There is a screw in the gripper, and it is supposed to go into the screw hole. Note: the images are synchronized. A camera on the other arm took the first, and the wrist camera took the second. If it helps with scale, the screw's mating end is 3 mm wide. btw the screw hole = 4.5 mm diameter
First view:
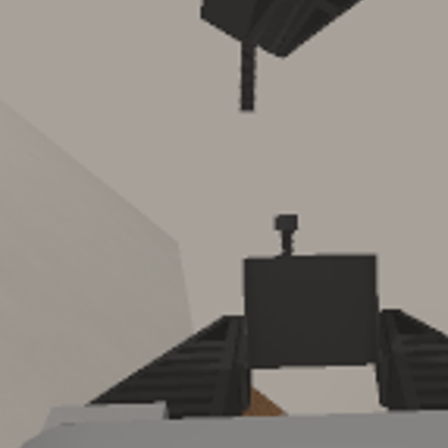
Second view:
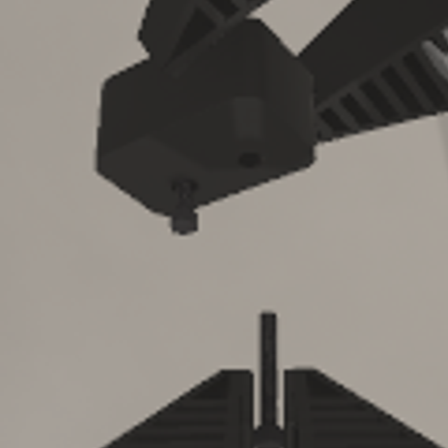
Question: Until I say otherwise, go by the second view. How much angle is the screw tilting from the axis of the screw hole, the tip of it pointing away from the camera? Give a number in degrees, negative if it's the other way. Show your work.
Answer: If it were straight, the screw would be seen about 63° from end-on
It's seen about 60° from end-on
Its tail end leans 63 - 60 = 3° toward the camera, so its tip points away from the camera
=> 3

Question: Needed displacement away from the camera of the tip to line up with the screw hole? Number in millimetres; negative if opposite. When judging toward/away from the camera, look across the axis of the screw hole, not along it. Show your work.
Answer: The second view: tip at (268, 315), screw hole at (249, 161)
The first view: tip at (247, 111), screw hole at (285, 258)
Let g be the gap along the axis, d the offset away from the second view's camera, and s the offset to the right in the second view
s ≈ 2.6 mm
In the second view it looks 25.4 mm out along the axis: 0.8 g + 0.59 d - 0.01 s = 25.4
In the first view it looks -6.0 mm across the axis (right is positive): -0.84 d - 0.55 s = -6.0
Solving: g = 27.8 mm, d = 5.4 mm
=> -5.4
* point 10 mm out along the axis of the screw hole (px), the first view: (283, 203)
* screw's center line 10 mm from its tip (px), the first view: (248, 59)
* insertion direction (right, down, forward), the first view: [0.04, 0.99, 0.14]
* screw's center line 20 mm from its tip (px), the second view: (268, 426)
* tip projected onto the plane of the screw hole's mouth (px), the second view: (265, 178)
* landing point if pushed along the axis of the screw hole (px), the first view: (252, 260)

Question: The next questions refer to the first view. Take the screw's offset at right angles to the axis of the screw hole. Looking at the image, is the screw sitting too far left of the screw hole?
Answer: Yes
